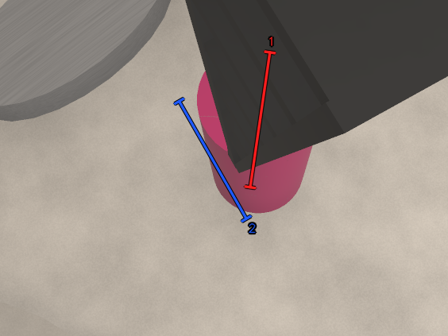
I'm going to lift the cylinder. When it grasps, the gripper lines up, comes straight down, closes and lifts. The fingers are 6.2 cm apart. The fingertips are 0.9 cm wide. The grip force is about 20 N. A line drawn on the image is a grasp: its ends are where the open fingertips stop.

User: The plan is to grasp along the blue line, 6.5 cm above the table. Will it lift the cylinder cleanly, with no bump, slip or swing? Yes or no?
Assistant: No
